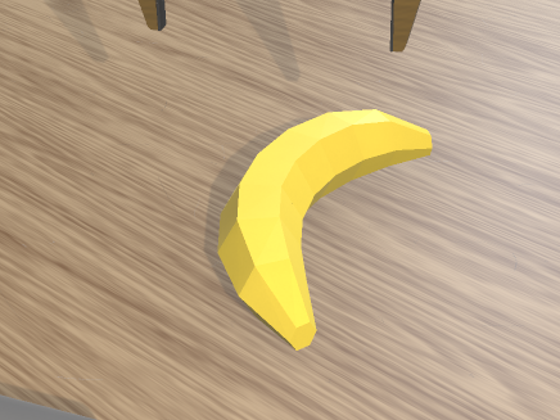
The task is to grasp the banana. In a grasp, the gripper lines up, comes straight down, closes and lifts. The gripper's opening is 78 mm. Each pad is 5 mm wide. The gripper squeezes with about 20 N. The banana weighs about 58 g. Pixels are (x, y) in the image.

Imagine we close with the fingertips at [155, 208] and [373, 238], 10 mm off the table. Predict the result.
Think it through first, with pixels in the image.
Way in: clear.
The fingers overlap it by 15 mm from their tips.
Width at the pads: 28 mm
Once gripped, the pads press on it about 5° from head-on.
Weight: about 58 g
Center of mass: [299, 194], 20 mm horizontally from the middle of where it's gripped
The pads can hold that.
Answer: It's held firmly, and lifts cleanly.
